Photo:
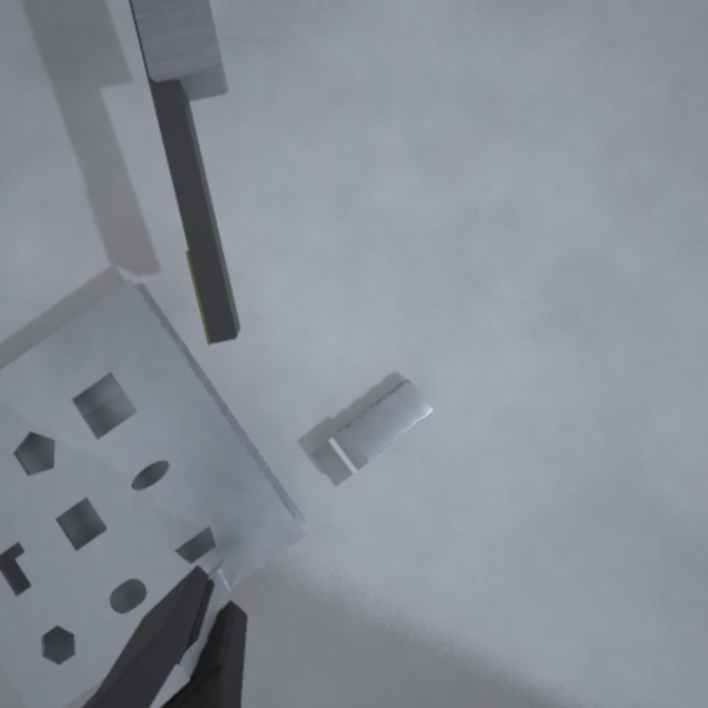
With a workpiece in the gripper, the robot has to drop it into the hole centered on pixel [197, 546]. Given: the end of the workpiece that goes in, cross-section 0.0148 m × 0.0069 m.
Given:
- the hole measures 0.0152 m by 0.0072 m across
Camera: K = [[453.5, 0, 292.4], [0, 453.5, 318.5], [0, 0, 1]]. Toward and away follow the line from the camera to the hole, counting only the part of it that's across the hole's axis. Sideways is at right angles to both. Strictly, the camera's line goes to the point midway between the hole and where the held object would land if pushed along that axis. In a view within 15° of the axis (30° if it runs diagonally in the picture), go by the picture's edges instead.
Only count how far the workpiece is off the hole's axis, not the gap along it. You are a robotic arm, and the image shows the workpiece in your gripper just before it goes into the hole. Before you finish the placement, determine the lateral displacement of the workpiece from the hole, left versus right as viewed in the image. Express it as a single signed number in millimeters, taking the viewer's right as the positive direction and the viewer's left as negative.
+11 mm

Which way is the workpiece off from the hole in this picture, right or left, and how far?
Right, 11 mm

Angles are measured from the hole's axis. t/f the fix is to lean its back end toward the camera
true

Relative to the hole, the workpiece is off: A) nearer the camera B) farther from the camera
B

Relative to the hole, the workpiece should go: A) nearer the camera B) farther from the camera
A

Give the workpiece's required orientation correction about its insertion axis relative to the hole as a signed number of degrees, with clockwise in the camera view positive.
9°

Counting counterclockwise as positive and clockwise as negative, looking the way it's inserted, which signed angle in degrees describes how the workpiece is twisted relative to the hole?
9°

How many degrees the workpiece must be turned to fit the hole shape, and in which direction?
9° clockwise

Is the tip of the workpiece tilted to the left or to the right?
The tip is tilted to the right.
